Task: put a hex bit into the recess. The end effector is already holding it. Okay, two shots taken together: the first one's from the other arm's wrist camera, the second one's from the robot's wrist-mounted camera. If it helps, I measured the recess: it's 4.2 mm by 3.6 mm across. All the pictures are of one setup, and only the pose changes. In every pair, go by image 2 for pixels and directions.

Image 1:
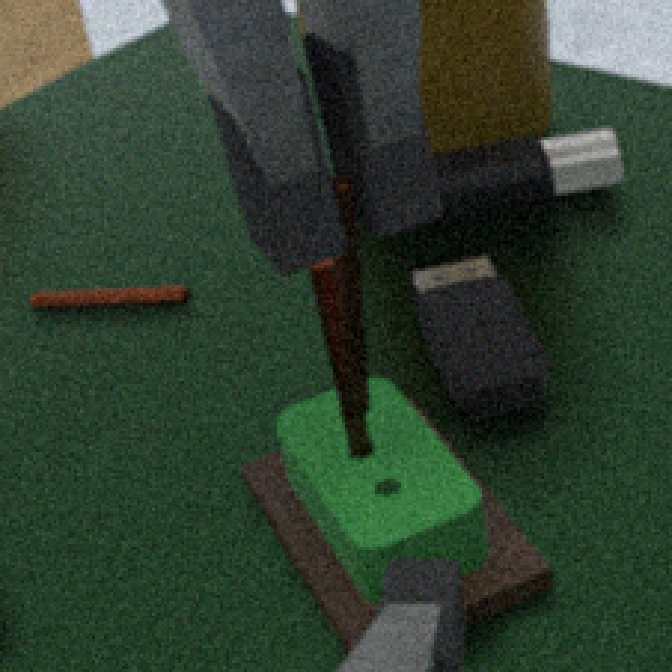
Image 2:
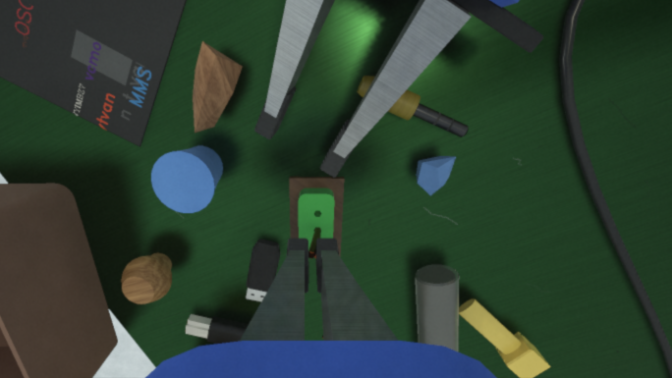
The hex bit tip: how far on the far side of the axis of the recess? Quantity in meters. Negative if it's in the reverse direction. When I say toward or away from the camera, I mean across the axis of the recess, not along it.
0.0052

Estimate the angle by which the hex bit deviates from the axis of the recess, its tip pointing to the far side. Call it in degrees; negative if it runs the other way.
5

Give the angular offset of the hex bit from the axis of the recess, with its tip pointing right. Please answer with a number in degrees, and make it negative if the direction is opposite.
5
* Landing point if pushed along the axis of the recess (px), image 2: (318, 222)
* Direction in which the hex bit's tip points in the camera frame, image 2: [0.12, -0.37, 0.92]

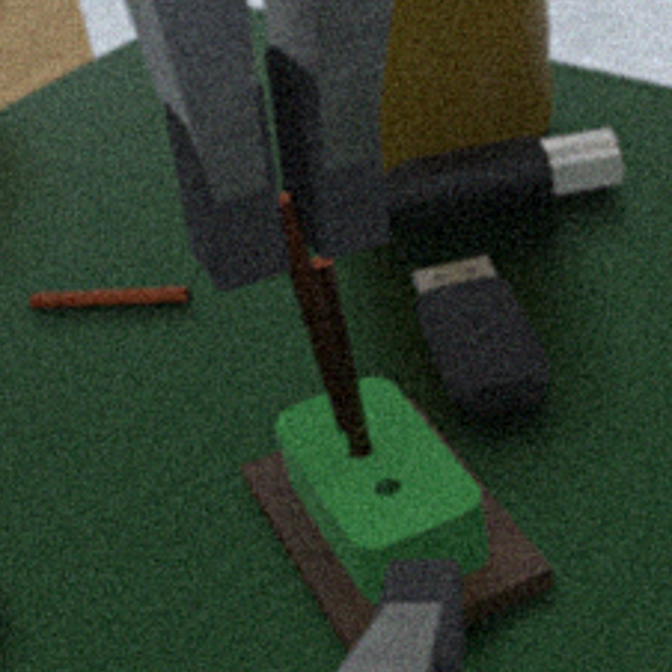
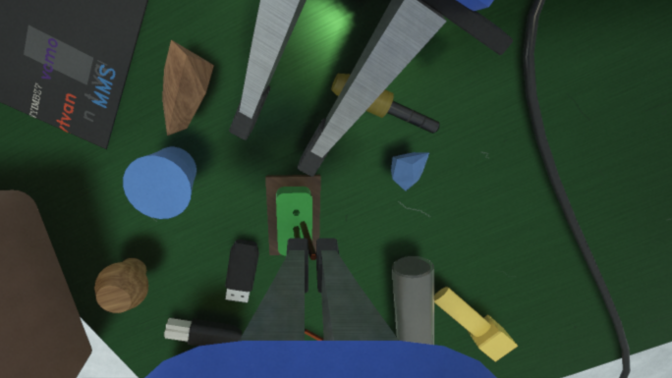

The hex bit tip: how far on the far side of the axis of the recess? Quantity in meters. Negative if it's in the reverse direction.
0.0021

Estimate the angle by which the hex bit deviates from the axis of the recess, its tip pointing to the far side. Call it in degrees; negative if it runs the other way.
-1

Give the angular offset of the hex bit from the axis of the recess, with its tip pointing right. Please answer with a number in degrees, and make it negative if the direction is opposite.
-4
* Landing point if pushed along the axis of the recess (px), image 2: (301, 215)
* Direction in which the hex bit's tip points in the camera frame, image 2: [-0.13, -0.48, 0.87]

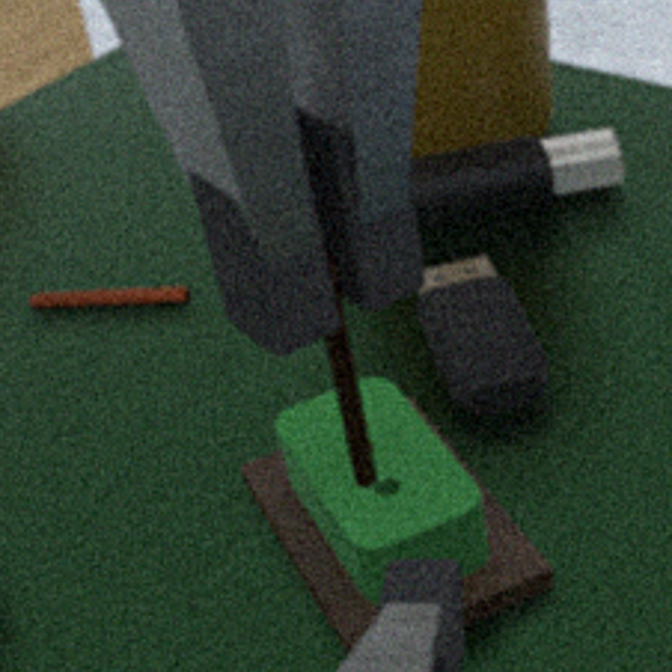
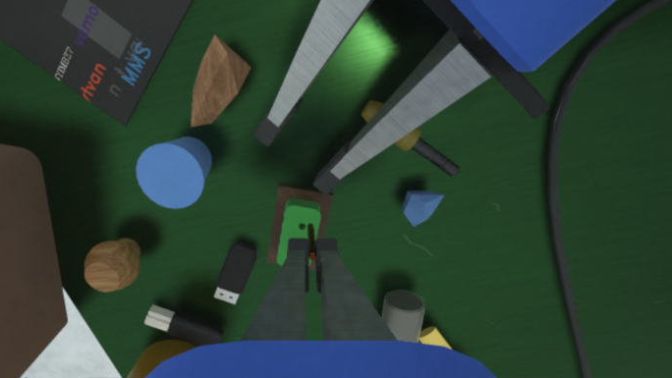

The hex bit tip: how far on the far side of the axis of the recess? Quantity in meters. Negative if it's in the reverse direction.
-0.0029

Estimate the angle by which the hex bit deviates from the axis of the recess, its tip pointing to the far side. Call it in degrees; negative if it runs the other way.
2

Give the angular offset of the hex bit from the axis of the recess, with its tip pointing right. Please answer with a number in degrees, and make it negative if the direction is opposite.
-1
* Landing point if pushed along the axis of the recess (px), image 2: (310, 221)
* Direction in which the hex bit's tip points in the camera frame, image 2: [-0.01, -0.44, 0.90]

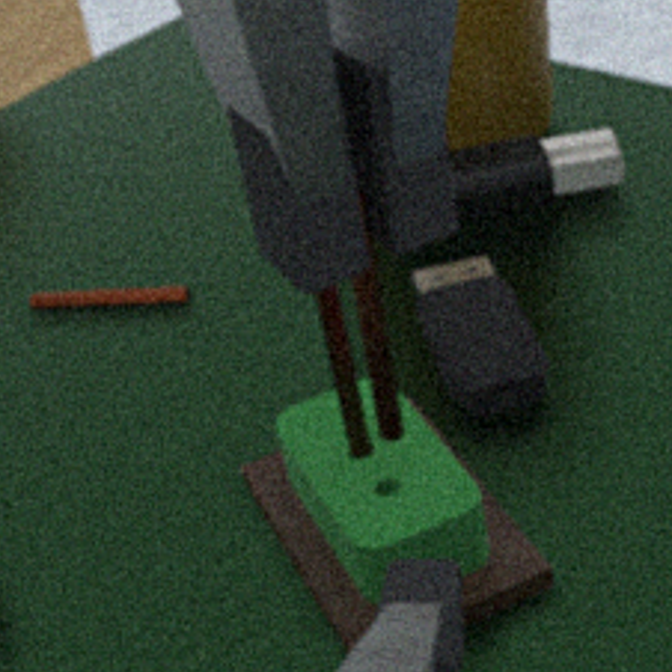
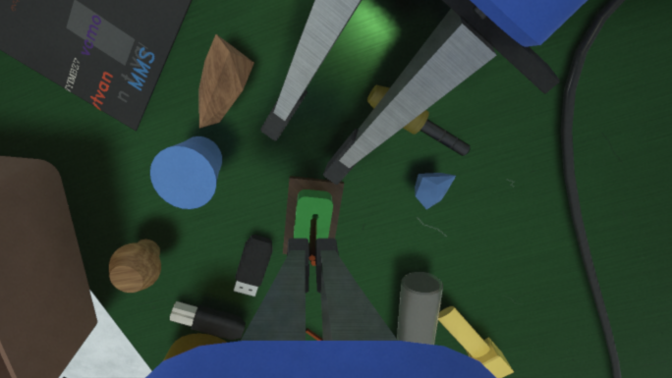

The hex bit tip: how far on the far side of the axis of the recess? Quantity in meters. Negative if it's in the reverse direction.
-0.0028

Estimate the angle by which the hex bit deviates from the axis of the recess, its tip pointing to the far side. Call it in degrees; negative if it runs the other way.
-1

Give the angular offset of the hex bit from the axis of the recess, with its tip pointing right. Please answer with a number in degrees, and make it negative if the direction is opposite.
2
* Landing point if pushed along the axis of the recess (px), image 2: (313, 212)
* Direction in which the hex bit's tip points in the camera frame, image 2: [0.04, -0.54, 0.84]
